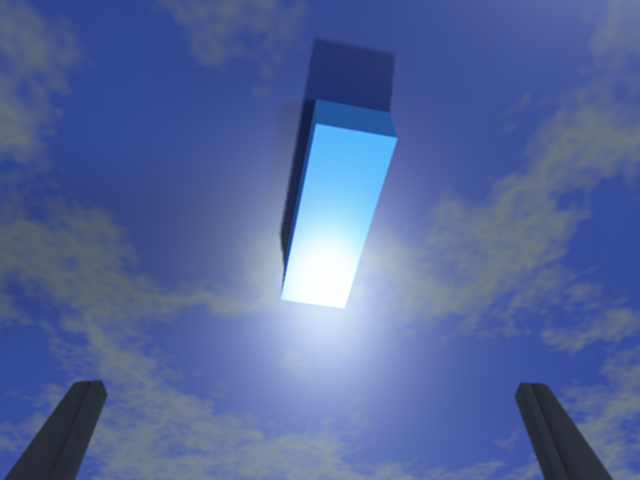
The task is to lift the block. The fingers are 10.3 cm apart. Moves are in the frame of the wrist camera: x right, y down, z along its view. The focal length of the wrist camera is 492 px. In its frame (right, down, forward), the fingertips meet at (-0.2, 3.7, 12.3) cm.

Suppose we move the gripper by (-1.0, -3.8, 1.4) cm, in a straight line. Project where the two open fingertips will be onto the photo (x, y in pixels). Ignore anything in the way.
(93, 233) and (461, 236)

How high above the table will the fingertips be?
4.3 cm

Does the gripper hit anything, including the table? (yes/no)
no
